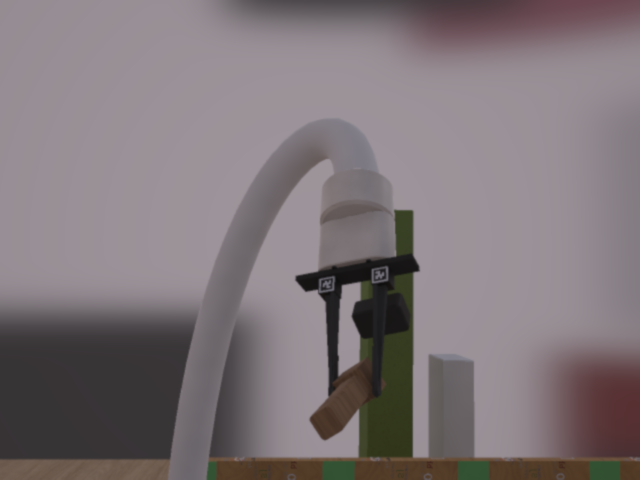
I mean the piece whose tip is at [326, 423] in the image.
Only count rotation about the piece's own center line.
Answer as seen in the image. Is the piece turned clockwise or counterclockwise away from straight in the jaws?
Counterclockwise
